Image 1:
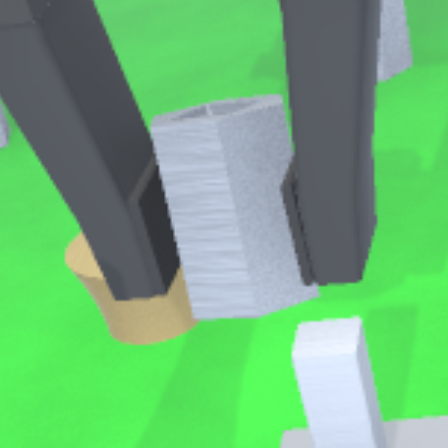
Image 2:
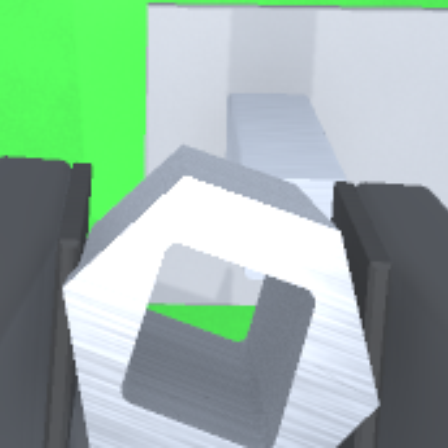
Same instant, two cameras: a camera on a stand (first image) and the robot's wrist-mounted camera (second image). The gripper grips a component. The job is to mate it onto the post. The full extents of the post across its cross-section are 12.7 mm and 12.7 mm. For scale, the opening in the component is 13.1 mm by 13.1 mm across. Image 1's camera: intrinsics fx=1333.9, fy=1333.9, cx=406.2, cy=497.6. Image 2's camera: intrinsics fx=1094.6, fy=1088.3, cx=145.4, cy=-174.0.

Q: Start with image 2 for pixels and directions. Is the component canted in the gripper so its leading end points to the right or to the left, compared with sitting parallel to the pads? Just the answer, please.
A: Right
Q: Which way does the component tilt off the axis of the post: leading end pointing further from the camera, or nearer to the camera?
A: Further
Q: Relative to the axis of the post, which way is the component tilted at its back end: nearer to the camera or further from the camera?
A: Nearer
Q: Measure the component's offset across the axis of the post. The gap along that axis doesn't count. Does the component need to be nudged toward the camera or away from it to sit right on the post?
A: Away from it
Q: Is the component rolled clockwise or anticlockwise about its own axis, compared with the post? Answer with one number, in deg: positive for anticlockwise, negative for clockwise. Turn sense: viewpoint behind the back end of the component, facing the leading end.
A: -18
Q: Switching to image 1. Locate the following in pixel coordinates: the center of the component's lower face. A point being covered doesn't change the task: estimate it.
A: [256, 298]
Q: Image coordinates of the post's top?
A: [326, 337]
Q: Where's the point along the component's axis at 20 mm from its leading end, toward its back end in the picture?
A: [234, 194]
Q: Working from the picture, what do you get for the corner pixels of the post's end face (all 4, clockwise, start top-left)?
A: [298, 323], [361, 316], [356, 352], [290, 359]
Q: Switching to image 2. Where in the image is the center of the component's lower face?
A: [206, 265]
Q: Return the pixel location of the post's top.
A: [297, 229]
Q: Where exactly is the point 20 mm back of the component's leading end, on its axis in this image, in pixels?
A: [212, 304]
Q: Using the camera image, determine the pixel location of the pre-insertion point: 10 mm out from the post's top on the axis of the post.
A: [308, 266]
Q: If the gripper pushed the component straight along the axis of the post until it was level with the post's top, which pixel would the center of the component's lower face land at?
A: [202, 228]
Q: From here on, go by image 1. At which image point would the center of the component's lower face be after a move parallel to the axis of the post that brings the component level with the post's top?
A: [268, 343]
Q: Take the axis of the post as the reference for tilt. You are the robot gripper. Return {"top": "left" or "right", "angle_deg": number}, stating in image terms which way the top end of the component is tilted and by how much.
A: {"top": "right", "angle_deg": 2}
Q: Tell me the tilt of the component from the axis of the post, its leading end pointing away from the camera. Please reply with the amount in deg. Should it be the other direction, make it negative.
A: -15
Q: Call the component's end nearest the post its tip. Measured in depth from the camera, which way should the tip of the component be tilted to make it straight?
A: Away from the camera
